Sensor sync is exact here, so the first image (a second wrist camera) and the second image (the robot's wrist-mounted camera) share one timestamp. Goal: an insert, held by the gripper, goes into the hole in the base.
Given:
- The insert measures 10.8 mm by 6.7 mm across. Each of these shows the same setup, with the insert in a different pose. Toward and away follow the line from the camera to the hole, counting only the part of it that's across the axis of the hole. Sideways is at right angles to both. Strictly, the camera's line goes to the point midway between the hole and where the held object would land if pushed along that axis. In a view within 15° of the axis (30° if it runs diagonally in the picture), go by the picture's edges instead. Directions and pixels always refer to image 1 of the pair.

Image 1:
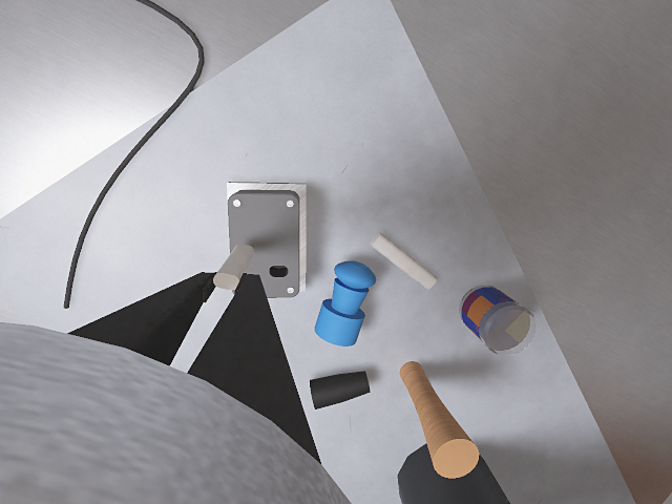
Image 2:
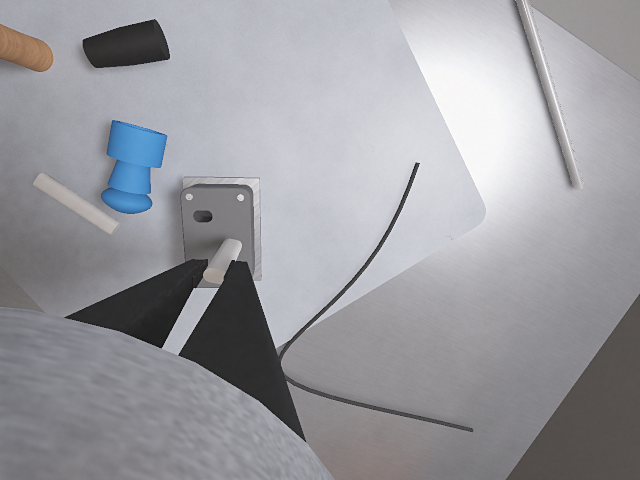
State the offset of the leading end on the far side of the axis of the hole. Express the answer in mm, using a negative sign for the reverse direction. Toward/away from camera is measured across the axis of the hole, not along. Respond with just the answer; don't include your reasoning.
-8
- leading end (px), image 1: (244, 250)

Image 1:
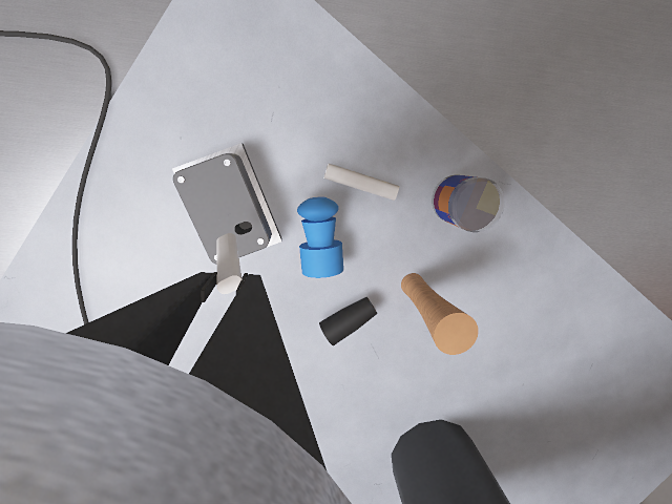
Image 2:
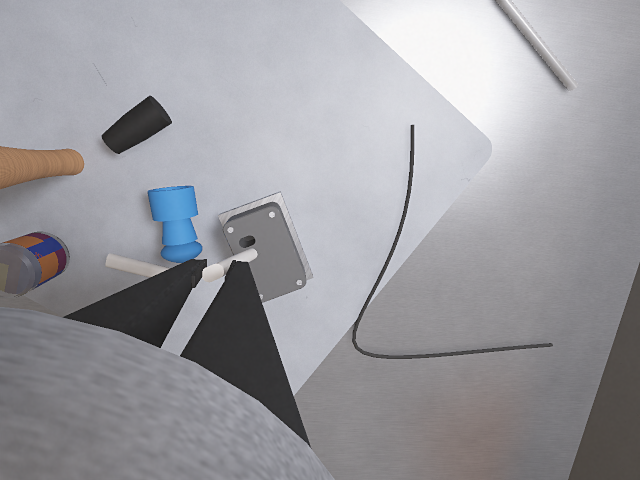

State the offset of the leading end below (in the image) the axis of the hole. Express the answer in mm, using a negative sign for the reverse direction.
0
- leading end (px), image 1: (226, 240)

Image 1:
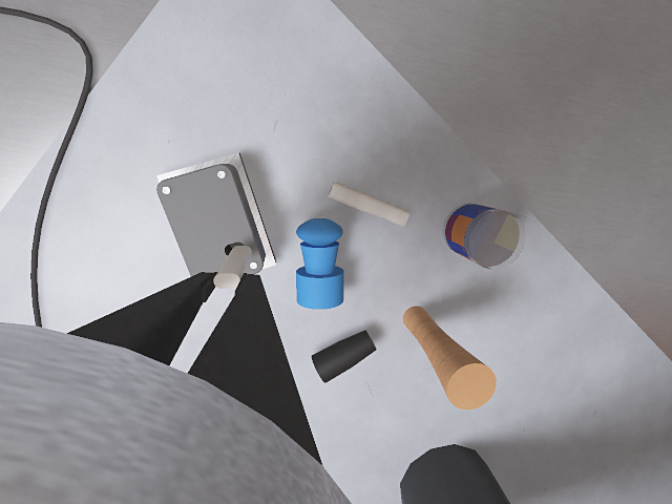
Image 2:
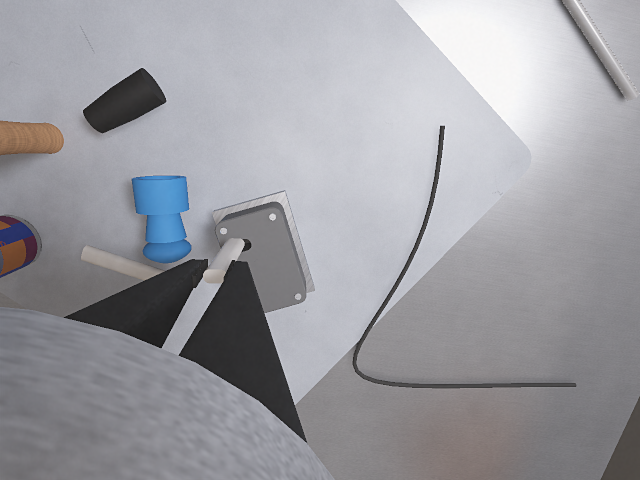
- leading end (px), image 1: (241, 251)

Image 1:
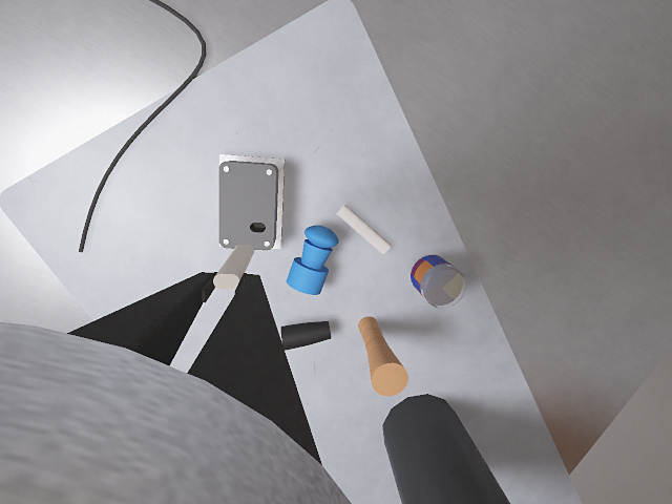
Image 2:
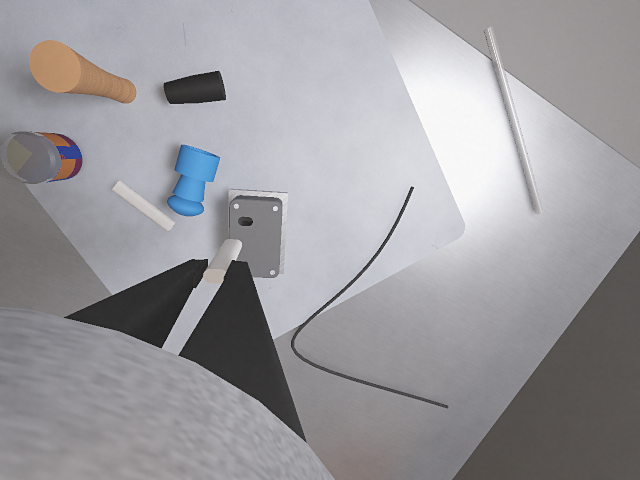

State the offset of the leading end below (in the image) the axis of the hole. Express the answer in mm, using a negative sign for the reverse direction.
0
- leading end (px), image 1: (244, 250)

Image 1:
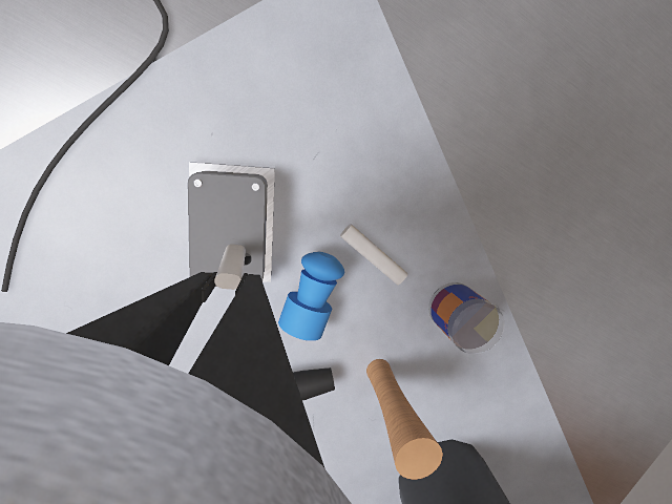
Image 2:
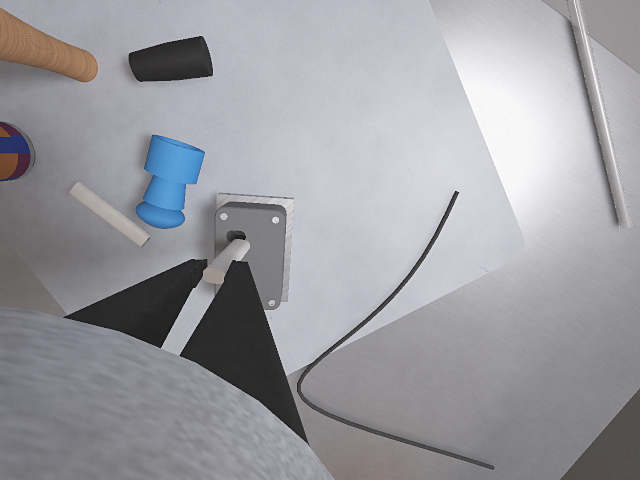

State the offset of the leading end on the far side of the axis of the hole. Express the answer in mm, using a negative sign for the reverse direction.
-3
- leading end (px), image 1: (235, 250)

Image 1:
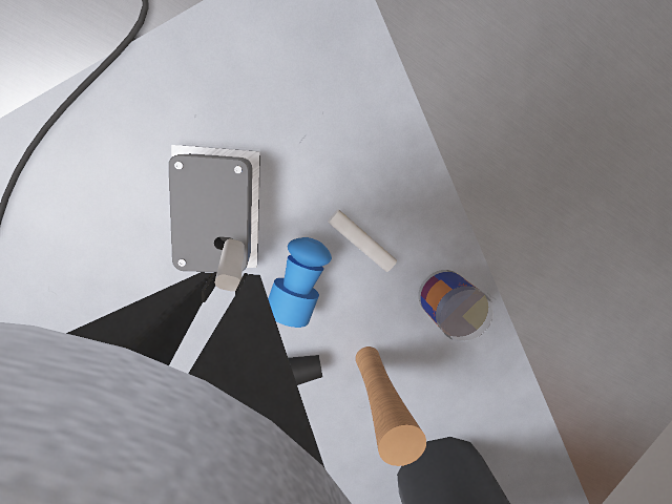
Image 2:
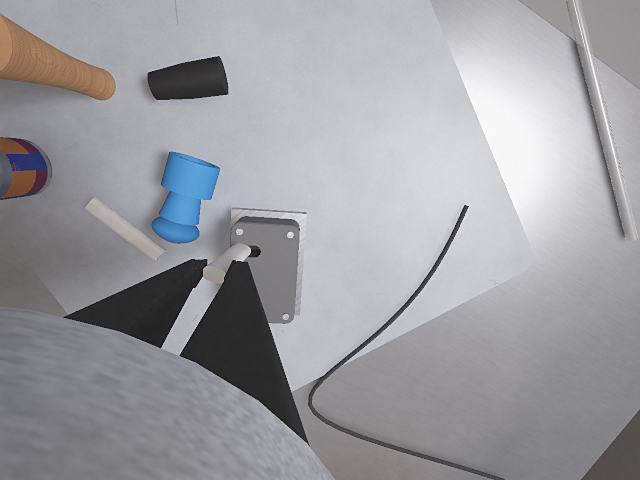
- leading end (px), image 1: (234, 245)
